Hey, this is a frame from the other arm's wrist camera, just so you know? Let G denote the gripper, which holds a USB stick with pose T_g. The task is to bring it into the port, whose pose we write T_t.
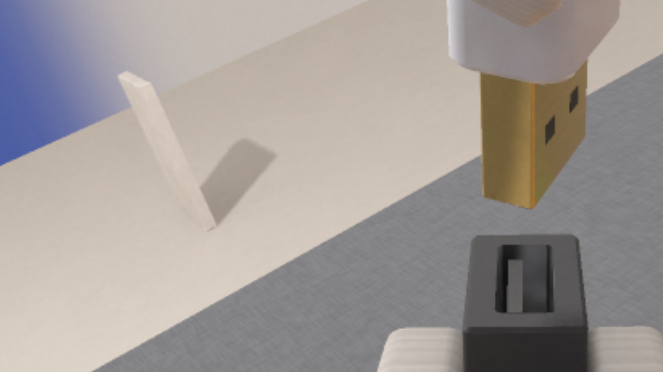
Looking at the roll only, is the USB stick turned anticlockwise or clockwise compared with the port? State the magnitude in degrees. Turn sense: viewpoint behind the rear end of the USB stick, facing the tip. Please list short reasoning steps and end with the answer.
Across its tip, its midline runs from x=511, y=161 to x=561, y=172
Matched to the port, that would run from x=509, y=167 to x=562, y=166
So it's rolled about 23° clockwise
So: Clockwise, 23°
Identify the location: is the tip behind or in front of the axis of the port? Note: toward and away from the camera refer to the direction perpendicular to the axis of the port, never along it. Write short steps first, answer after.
Tip at x=536, y=166, port at x=525, y=276
Gap along the axis ≈ 11.6 mm
Pushed straight in, it lands at x=536, y=289
Its miss has a component of 13.2 px toward the viewer
Scale that way ≈ 5.47 px/mm
Offset = 13.2 / 5.47 = 2.4 mm
So: In front
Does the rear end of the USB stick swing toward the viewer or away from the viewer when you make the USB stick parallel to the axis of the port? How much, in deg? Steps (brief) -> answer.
If it were straight, the USB stick would be seen about 68° from end-on
It's seen about 56° from end-on
Its rear end leans 68 - 56 = 12° toward the viewer, so its tip points away from the viewer
So: Away, 12°
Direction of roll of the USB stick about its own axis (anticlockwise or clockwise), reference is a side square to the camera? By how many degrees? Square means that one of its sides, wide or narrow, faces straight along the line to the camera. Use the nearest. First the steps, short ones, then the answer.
Across its tip, its midline runs from x=511, y=161 to x=561, y=172
Square to the camera, that would run from x=509, y=166 to x=562, y=167
So it's rolled about 23° clockwise
So: Clockwise, 23°
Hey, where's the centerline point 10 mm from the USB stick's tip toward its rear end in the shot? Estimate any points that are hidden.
x=536, y=62
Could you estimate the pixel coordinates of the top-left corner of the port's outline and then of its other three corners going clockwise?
x=497, y=245, x=552, y=244, x=556, y=312, x=494, y=313
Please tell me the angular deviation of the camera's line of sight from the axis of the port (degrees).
62°
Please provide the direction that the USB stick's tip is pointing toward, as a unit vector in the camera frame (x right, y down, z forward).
[-0.01, 0.86, 0.50]
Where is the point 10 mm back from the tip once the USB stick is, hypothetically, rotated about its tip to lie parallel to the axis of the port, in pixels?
x=536, y=52
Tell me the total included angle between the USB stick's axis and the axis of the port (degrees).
11°
